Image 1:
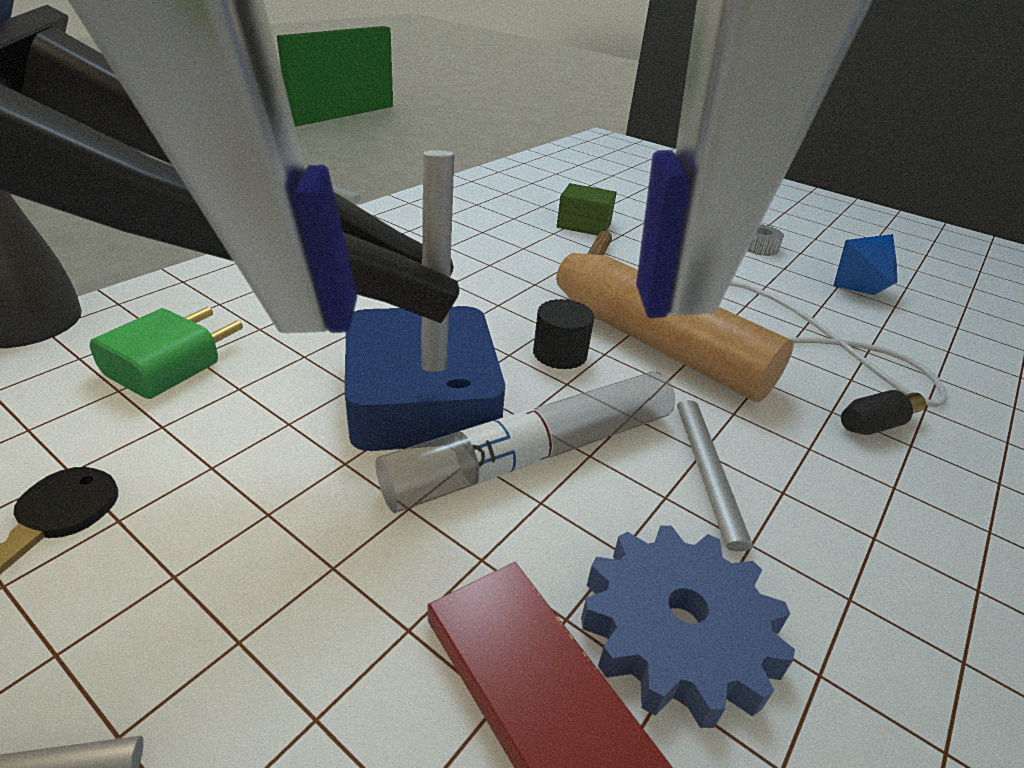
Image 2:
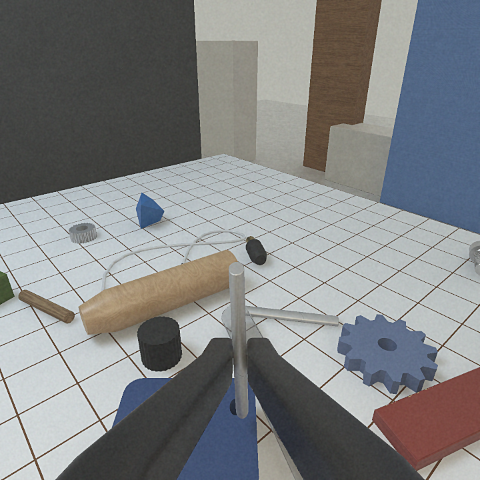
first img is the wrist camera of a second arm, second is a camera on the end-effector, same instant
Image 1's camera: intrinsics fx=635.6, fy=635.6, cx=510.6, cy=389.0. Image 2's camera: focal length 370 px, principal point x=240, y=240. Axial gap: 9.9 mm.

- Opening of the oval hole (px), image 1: x=458, y=383
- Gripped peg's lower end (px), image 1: x=434, y=367
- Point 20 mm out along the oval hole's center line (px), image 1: x=460, y=338
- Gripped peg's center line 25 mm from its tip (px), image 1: x=435, y=305
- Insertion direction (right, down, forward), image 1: [-0.08, 0.79, 0.60]
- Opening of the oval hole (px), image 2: x=235, y=406
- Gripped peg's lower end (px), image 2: x=242, y=410
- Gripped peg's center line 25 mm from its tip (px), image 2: x=240, y=369
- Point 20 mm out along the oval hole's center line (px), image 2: x=235, y=377
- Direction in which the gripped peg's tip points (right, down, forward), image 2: [0.03, 0.89, 0.46]
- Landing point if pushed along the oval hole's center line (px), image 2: x=242, y=424
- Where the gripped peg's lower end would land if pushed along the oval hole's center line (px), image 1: x=434, y=389
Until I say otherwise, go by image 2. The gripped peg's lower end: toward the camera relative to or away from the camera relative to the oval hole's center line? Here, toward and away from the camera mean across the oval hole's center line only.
Toward
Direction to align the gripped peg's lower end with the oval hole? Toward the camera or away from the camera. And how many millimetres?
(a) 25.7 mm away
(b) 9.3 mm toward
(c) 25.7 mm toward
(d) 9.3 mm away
d
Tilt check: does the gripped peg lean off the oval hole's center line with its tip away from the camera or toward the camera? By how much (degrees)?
1 deg toward
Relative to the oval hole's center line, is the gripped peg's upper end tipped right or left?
Left
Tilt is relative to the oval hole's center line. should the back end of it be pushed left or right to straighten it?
right
